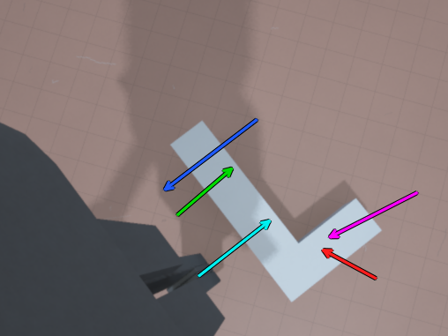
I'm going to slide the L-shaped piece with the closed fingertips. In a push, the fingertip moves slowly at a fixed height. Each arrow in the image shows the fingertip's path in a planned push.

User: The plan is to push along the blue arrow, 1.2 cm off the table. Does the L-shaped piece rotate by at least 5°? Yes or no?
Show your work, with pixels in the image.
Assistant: The push goes from (256, 120) to (165, 189).
In the image, it goes mostly left.
The center of mass is at (271, 218).
The push's line passes above the center of mass.
Pushing left, above the center of mass, turns it counterclockwise.
Answer: Yes
